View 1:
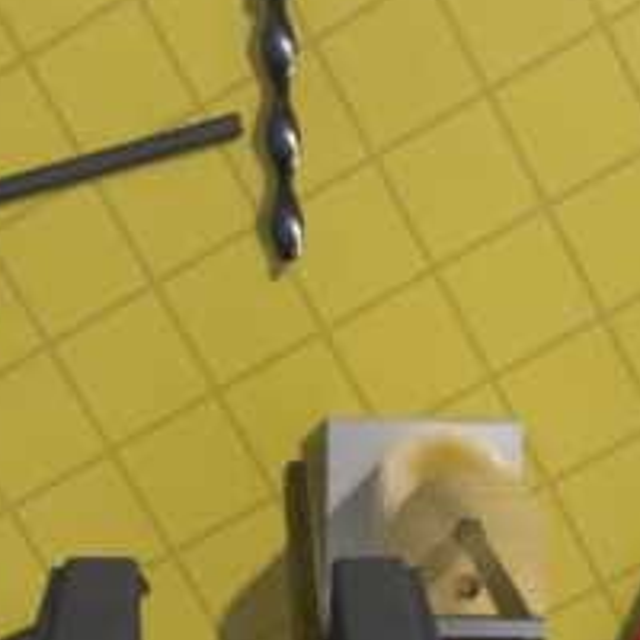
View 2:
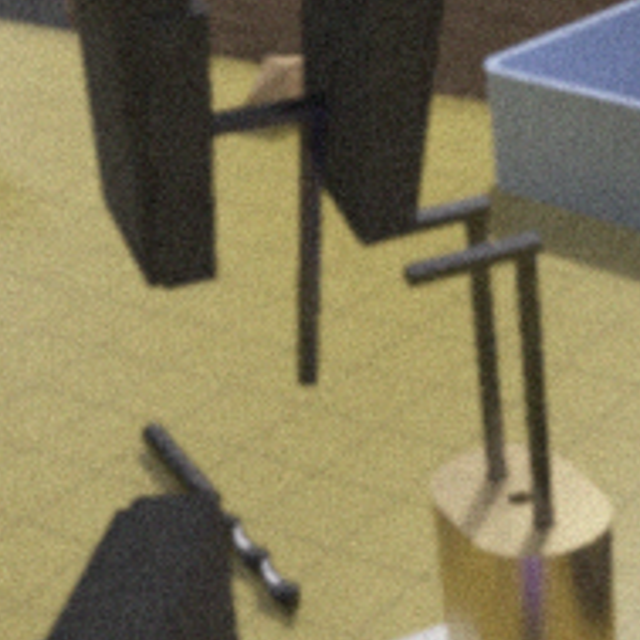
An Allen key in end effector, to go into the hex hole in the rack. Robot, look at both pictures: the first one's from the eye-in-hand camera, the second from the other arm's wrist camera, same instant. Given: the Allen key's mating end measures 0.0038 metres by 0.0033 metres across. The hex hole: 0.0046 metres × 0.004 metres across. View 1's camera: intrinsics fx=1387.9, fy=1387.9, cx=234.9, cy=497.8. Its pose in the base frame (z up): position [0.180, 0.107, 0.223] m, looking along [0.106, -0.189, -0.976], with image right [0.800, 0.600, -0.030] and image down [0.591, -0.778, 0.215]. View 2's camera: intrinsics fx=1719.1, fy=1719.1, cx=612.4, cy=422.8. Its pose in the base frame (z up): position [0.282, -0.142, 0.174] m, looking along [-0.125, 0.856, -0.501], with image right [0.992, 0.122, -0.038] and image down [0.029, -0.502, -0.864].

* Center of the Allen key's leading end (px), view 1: (297,471)
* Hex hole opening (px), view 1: (466,587)
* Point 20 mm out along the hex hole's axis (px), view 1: (487,629)
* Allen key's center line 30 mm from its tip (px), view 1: (307,603)
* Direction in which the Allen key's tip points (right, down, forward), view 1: [0.00, -0.50, 0.87]
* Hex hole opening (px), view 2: (520,498)
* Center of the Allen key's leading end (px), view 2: (307,381)
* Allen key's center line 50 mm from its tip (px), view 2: (312,110)
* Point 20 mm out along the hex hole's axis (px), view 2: (511,386)
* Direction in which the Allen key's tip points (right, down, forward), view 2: [-0.14, 0.71, 0.69]
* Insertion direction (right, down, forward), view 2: [0.04, 0.86, 0.50]
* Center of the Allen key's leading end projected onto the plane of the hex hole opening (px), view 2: (322,486)
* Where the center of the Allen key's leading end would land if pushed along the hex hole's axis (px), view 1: (295,444)

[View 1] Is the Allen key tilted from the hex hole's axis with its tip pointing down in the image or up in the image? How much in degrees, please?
Up, 17°

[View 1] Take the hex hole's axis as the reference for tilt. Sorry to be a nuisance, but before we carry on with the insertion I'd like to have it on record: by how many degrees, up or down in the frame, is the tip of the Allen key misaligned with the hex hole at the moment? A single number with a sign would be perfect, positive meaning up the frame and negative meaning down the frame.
+17°

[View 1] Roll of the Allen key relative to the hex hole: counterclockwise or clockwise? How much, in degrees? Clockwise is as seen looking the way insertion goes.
Unclear from this view: probably between 21° clockwise and 9° counterclockwise. A closer look or another angle would help.

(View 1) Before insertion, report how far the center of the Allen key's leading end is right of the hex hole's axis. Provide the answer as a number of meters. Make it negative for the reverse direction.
-0.025

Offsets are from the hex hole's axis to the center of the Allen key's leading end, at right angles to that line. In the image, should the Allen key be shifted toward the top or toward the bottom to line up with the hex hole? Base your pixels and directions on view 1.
Toward the bottom

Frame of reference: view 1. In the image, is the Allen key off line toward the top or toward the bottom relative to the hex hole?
Toward the top

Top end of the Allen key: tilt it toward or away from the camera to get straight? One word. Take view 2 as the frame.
away
